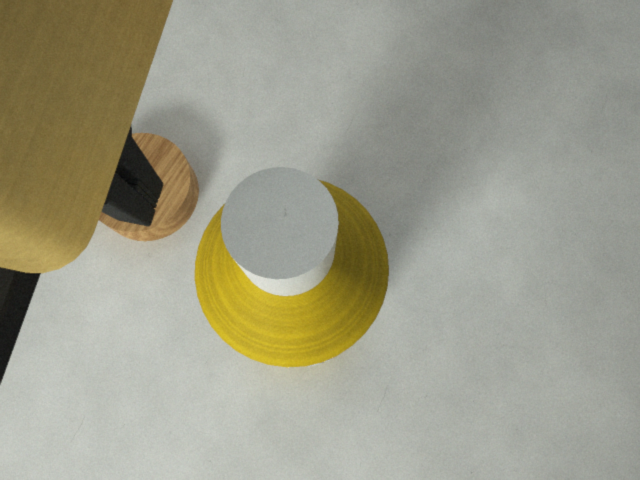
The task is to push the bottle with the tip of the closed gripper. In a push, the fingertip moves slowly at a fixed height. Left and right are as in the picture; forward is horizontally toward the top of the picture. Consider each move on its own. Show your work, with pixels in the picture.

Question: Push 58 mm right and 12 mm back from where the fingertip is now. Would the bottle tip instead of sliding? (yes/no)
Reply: Center of mass: [298, 290]
Path: [140, 200] to [345, 241]
The push is 160 mm up, and the edge of the base is 34 mm past the center of mass.
Tipping takes table friction over about 0.2, and most tables have more.
Answer: yes

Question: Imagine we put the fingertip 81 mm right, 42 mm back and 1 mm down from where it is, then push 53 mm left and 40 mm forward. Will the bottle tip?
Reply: Center of mass: [298, 290]
Path: [436, 354] to [241, 208]
The push is 159 mm up, and the edge of the base is 34 mm past the center of mass.
Tipping takes table friction over about 0.2, and most tables have more.
Answer: Yes

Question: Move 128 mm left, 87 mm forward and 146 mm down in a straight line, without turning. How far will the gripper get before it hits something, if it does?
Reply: Path of the gripper's tip: [140, 200] to [32, 146]
Height above the table: 160 mm to 14 mm
Nothing is in the way.
Answer: All the way
